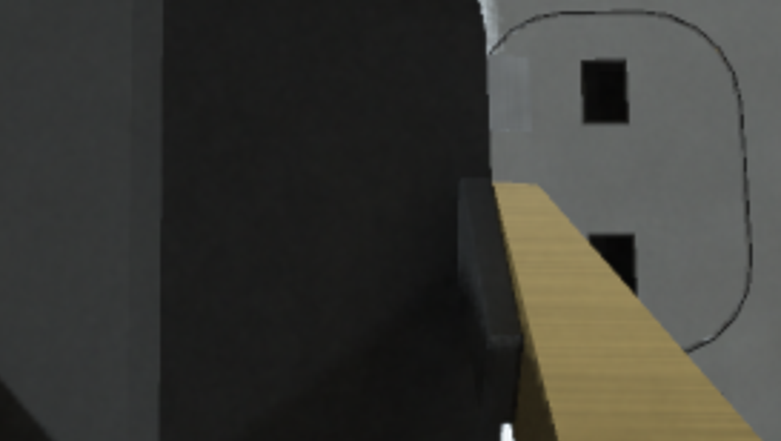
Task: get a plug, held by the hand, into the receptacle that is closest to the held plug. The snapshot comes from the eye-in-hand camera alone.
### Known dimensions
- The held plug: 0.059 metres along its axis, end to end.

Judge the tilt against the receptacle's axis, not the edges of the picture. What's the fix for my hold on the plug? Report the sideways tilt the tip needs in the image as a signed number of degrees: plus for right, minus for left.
-20.7°
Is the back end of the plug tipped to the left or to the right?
left
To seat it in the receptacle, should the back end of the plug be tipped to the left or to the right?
right
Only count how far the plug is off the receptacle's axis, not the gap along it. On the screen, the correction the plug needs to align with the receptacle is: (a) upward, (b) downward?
(a) upward
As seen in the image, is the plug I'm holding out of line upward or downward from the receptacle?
downward
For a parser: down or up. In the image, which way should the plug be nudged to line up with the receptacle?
up
